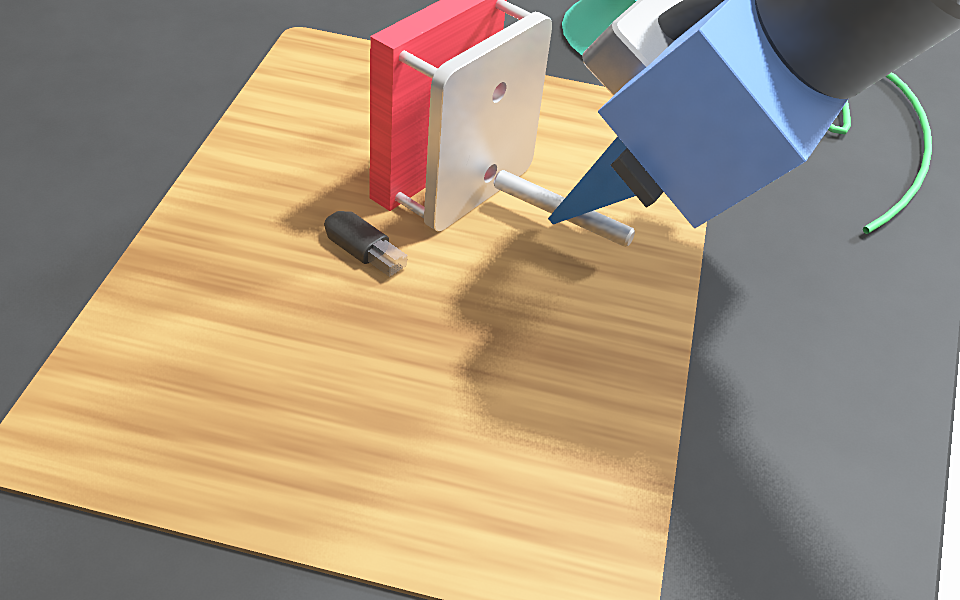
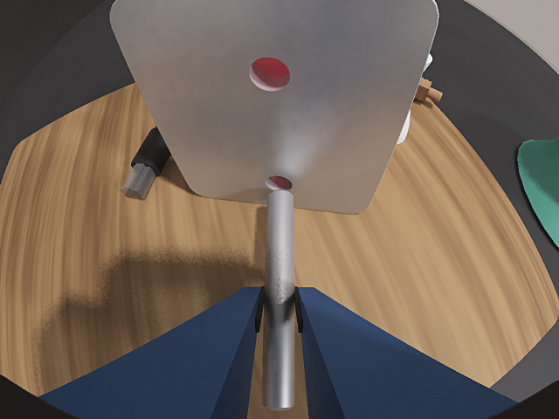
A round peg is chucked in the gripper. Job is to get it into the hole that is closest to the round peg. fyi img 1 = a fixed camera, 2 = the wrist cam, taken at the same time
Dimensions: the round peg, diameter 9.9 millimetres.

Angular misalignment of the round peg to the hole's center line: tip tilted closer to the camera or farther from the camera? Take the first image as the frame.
Closer
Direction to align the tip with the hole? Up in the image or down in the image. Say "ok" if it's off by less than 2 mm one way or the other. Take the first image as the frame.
ok
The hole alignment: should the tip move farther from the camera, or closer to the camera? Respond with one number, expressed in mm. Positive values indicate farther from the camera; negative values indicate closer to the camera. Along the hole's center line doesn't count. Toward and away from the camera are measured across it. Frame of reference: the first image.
-2.0
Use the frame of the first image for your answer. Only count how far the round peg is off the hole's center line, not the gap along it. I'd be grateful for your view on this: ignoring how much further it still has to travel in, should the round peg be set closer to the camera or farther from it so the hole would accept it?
closer
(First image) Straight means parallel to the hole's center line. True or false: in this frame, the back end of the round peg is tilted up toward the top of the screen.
True
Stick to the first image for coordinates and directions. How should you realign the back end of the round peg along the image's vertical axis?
Tilt it down
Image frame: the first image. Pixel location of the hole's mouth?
(490, 173)
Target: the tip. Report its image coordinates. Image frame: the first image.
(497, 178)
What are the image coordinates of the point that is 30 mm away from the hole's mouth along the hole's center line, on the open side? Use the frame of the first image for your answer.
(537, 200)
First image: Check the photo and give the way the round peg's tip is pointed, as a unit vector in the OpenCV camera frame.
[-0.85, -0.42, 0.31]
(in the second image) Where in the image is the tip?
(280, 194)
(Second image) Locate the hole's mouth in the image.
(278, 184)
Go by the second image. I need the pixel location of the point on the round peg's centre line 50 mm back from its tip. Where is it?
(279, 331)
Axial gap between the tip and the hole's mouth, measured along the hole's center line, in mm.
3.7 mm
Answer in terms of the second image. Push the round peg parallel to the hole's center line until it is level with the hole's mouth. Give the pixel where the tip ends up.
(282, 186)
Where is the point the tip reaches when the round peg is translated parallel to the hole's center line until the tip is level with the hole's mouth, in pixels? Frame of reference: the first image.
(491, 175)
